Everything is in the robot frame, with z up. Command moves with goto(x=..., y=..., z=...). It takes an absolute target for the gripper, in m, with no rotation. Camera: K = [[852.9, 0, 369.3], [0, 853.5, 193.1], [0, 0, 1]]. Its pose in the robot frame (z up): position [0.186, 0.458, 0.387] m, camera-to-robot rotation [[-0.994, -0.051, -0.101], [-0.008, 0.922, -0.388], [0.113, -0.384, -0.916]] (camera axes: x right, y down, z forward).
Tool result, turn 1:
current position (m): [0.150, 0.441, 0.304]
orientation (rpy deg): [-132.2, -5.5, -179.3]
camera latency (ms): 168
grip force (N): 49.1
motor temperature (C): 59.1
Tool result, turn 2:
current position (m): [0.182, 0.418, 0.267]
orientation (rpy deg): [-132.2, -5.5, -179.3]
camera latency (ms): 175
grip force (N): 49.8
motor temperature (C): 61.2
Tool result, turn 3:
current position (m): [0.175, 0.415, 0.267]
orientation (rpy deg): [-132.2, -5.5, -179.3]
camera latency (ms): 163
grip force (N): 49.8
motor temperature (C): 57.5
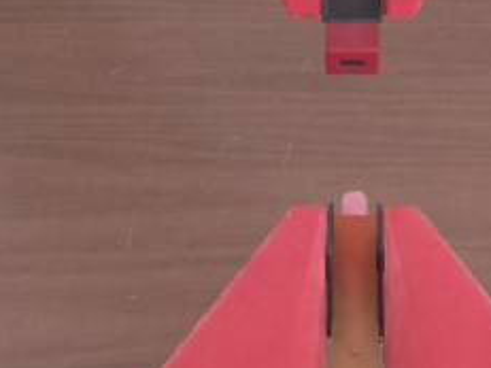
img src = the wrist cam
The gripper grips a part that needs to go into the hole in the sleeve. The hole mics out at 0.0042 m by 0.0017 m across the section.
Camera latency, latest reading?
163 ms

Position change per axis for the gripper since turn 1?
[0.025, -0.026, -0.037]
